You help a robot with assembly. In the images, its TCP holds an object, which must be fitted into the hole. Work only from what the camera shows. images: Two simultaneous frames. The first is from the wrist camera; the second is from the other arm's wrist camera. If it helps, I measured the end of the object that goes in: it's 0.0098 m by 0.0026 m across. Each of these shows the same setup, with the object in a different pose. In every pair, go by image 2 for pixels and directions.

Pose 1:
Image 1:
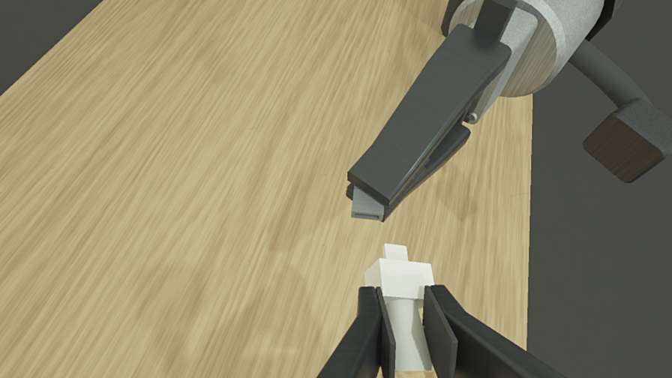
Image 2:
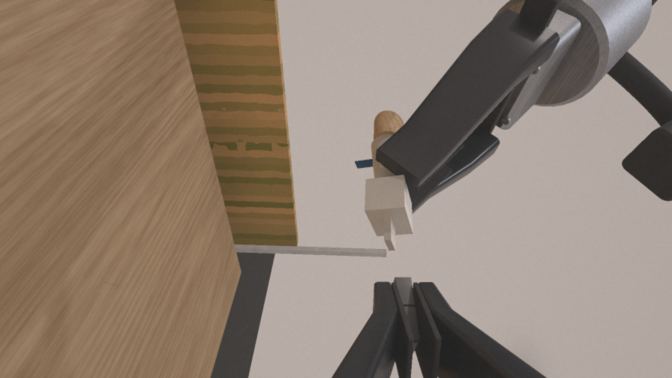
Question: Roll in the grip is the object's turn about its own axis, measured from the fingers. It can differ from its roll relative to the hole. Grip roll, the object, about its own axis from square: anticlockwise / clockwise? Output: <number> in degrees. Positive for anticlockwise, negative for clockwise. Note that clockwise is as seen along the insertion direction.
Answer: -18
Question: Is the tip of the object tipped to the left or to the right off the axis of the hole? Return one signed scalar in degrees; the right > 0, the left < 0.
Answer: -6
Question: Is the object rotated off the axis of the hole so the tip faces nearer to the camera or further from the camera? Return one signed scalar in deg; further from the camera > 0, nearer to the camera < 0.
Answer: 7
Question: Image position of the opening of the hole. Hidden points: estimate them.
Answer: [400, 285]
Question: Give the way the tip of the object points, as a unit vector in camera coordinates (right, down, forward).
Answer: [-0.07, 0.84, -0.54]

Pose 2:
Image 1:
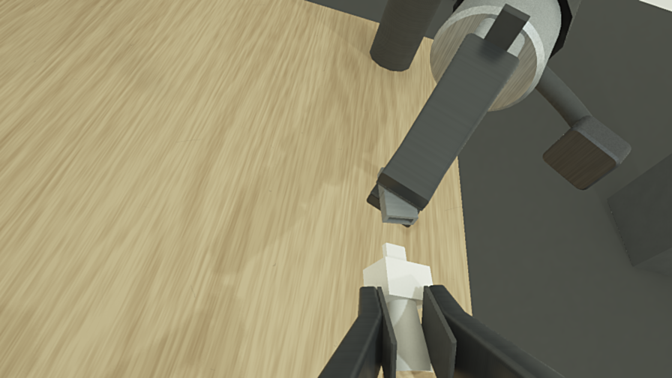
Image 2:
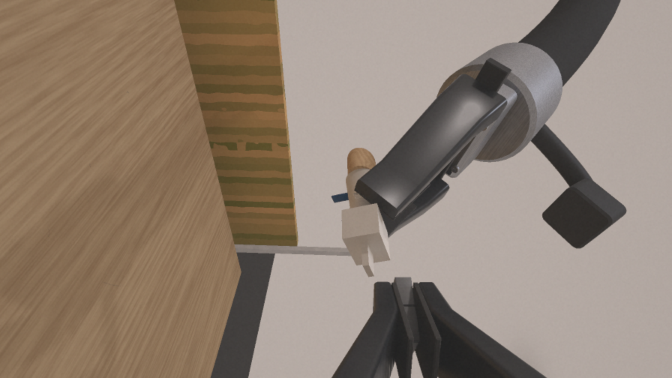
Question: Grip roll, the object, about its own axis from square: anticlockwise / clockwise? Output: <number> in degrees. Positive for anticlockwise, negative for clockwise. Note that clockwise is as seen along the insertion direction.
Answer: -30
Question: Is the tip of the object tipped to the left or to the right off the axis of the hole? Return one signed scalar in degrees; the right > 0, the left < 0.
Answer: 0
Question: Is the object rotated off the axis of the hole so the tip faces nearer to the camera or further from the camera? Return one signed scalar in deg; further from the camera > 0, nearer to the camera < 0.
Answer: 0
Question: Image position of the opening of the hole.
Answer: [400, 285]
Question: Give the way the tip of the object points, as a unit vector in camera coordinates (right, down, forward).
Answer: [0.00, 0.76, -0.65]

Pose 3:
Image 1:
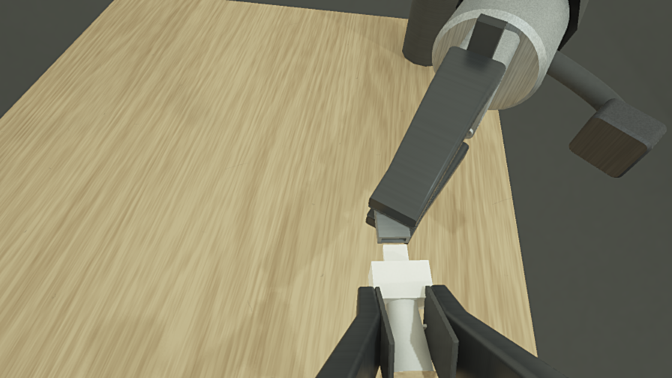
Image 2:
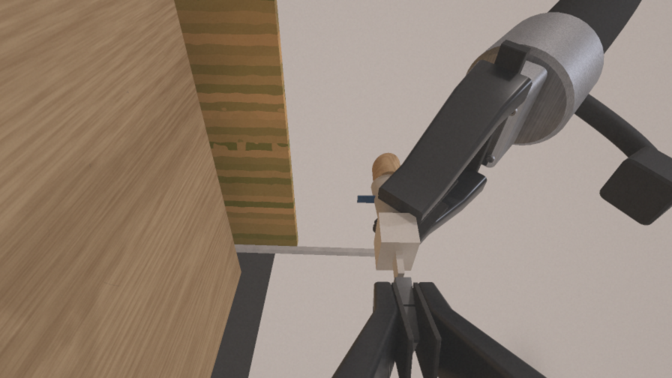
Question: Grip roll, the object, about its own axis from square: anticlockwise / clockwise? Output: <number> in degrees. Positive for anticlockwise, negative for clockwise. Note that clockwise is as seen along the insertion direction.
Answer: 0
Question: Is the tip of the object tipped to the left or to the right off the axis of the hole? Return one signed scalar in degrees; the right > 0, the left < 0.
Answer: 0
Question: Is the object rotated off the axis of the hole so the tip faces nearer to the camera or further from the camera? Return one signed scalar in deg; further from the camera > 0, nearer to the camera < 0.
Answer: 0
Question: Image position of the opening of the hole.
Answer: [400, 285]
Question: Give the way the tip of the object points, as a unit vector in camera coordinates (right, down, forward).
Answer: [0.00, 0.76, -0.65]

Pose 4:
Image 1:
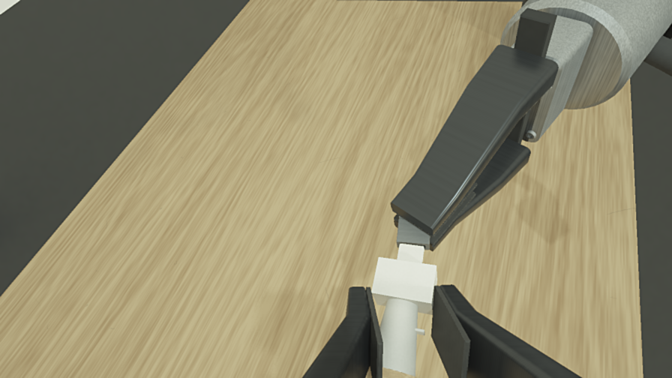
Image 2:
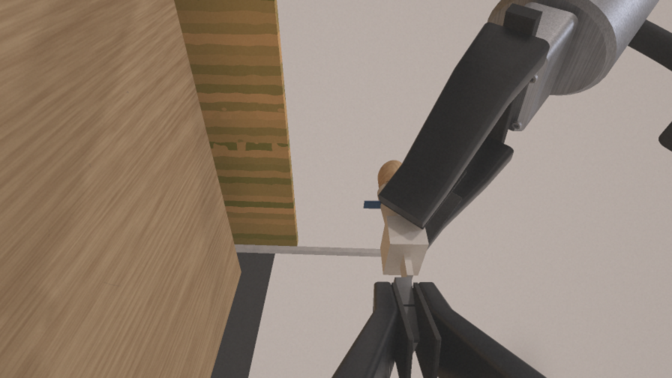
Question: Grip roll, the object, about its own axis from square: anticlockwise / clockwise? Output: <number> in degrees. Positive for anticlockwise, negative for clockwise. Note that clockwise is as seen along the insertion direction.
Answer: 15
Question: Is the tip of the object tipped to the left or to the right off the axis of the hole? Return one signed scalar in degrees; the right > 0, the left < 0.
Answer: 1
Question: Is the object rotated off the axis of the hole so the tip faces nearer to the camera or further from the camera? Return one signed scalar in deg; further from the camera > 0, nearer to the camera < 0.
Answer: -4
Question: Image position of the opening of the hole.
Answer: [400, 285]
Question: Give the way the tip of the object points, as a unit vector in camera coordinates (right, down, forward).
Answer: [0.00, 0.71, -0.70]

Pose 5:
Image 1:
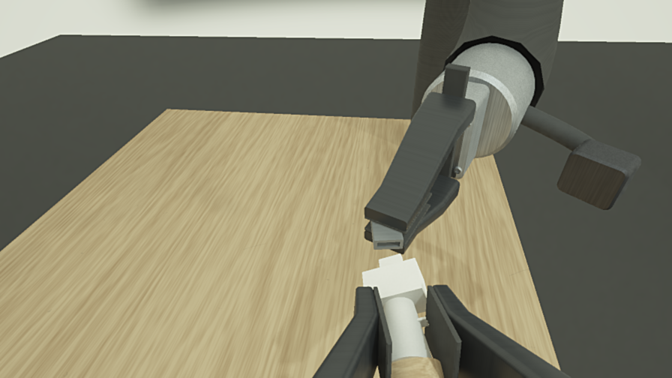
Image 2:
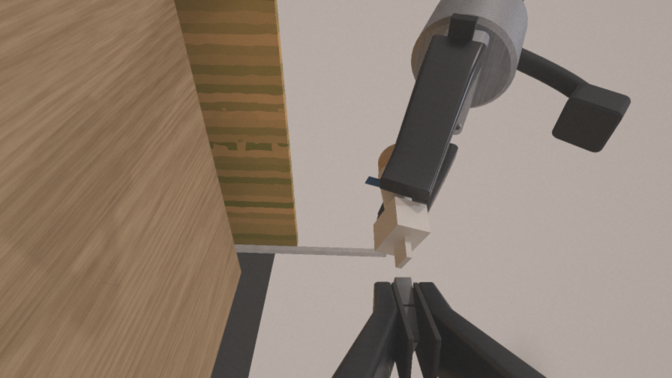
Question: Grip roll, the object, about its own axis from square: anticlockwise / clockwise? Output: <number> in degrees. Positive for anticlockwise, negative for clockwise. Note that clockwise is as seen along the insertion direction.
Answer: 22
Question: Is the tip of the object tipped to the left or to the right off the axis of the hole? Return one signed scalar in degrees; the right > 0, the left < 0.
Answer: -2
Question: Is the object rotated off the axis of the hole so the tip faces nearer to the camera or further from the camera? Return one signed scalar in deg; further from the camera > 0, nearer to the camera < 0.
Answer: 0
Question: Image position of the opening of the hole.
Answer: [400, 285]
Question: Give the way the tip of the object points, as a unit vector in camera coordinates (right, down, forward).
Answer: [-0.03, 0.76, -0.65]

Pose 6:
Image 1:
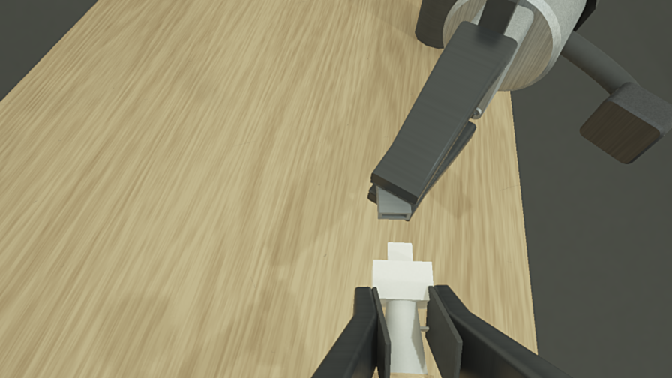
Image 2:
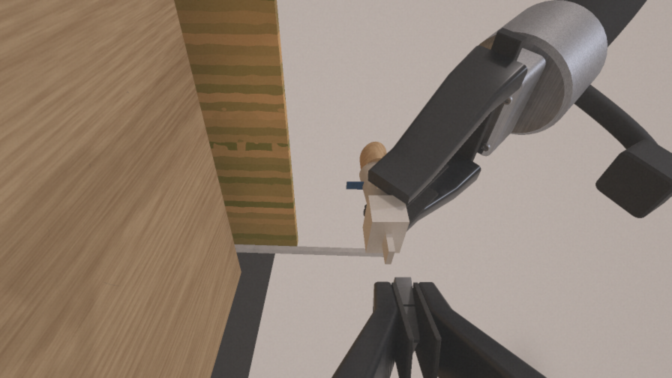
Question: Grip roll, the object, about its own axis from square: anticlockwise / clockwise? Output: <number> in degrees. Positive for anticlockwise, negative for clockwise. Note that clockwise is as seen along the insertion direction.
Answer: 3
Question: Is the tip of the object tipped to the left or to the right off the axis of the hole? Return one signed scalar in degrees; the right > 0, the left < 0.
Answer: 3
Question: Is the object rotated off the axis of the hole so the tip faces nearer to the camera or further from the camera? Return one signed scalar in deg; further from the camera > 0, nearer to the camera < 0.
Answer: -2
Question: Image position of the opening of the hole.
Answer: [400, 285]
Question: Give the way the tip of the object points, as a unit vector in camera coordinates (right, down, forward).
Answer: [0.04, 0.73, -0.68]
